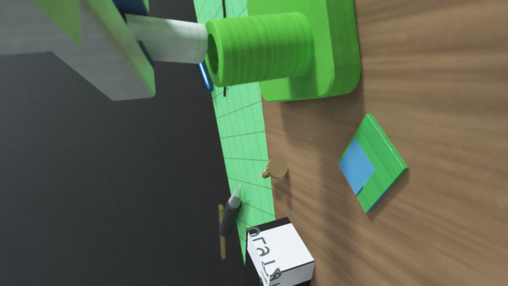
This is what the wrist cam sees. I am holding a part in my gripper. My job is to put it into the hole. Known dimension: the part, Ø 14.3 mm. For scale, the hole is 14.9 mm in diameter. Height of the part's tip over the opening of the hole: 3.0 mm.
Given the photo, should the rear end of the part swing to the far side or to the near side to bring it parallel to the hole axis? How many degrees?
9 deg to the far side
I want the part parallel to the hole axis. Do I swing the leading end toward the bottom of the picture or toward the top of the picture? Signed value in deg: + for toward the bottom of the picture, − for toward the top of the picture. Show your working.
Leading end at [201, 44]
20 mm back along its center line: [146, 38]
If it were straight, that would be at [145, 50]
The difference has a component of 11.3 px toward the top of the picture
At about 3.01 px/mm, that's 11.3 / 3.01 = 3.8 mm
Its rear end leans asin(3.8 / 20) = 11° that way, so its leading end points toward the bottom of the picture
So: -11
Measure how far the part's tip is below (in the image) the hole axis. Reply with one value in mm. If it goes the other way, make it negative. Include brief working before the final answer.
Leading end at [201, 44], hole at [212, 54]
Gap along the axis ≈ 3.0 mm
Pushed straight in, it lands at [209, 43]
Its miss has a component of 11.5 px toward the top of the picture
Scale that way ≈ 2.8 px/mm
Offset = 11.5 / 2.8 = 4.1 mm
So: -4.1
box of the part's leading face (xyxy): [194, 24, 208, 63]
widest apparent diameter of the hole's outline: 42 px
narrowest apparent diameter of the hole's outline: 10 px
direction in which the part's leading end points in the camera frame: [0.87, -0.03, 0.50]
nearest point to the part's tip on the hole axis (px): [204, 55]
